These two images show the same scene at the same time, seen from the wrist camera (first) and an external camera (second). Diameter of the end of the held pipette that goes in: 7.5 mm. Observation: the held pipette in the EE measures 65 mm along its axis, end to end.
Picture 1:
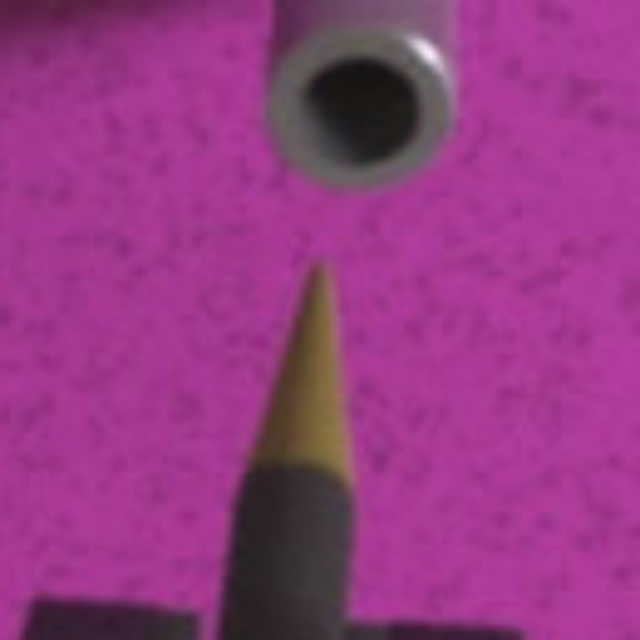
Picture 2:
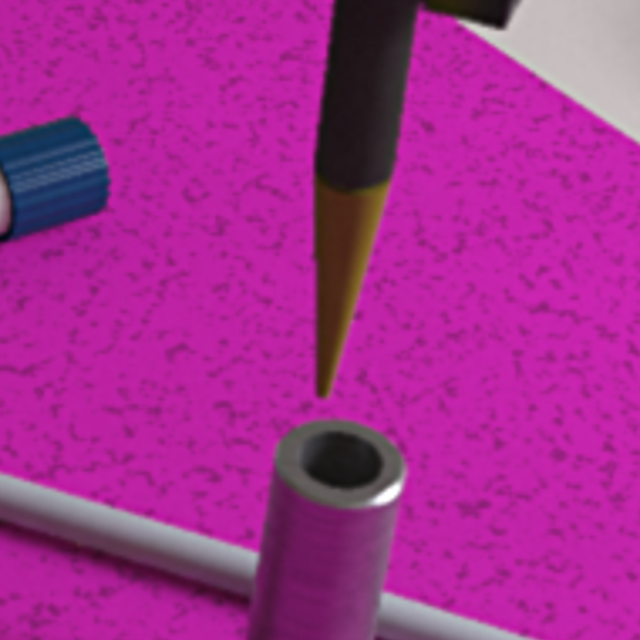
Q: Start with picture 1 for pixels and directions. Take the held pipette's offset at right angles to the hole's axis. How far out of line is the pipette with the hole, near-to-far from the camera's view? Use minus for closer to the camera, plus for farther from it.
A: +5.6 mm
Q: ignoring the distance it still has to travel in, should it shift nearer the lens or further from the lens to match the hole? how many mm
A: nearer the lens, 5.6 mm
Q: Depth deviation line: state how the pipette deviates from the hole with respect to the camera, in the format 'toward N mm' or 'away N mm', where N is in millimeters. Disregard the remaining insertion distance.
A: away 5.6 mm
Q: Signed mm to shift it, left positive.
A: -2.2 mm
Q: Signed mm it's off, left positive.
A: 2.2 mm
